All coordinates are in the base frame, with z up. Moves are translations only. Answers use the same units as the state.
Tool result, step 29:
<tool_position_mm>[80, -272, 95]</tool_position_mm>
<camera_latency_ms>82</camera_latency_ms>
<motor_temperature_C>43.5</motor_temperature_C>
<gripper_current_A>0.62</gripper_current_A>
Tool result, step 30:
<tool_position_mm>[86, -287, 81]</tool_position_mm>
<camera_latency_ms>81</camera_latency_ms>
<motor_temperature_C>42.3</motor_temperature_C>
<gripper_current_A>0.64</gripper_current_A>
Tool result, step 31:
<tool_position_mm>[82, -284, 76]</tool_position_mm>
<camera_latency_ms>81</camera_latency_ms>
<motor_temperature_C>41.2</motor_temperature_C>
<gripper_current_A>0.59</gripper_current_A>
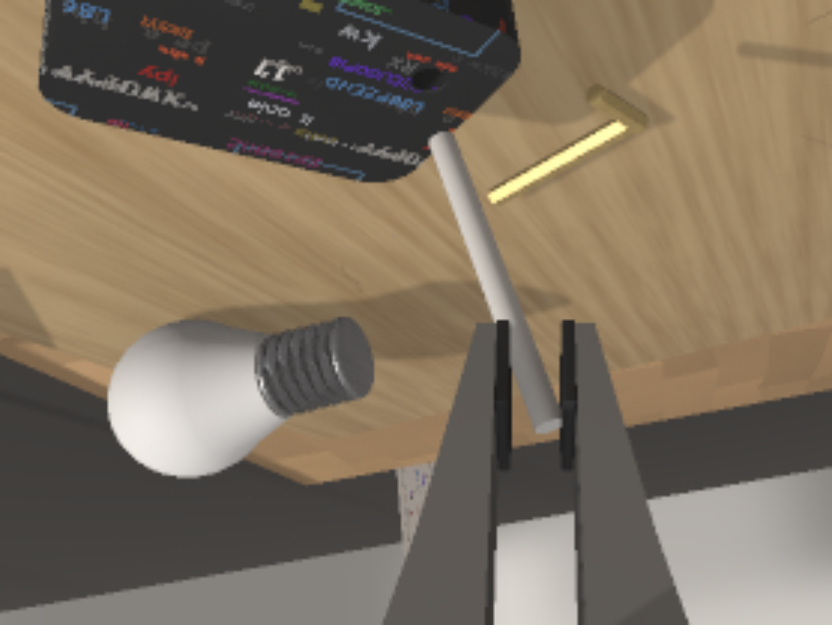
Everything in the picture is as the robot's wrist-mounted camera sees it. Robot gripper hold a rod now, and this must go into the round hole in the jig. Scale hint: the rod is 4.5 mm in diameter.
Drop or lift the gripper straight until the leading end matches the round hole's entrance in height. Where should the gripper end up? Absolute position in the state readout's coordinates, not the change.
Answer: [82, -284, 63]

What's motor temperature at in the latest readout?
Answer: 41.2 C
